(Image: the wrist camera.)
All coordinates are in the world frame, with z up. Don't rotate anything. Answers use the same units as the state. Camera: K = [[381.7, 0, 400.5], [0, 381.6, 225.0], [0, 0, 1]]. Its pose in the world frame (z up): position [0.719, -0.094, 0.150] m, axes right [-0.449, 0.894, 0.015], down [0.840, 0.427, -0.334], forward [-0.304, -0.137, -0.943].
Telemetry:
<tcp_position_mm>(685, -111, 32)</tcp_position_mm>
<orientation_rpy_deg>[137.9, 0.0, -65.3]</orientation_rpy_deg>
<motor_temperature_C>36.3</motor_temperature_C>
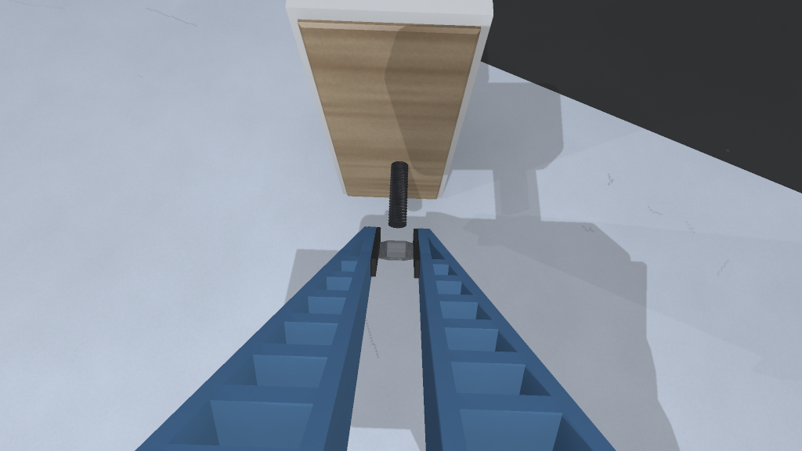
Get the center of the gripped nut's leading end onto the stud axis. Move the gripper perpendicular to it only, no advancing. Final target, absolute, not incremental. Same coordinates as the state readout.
(685, -111, 34)
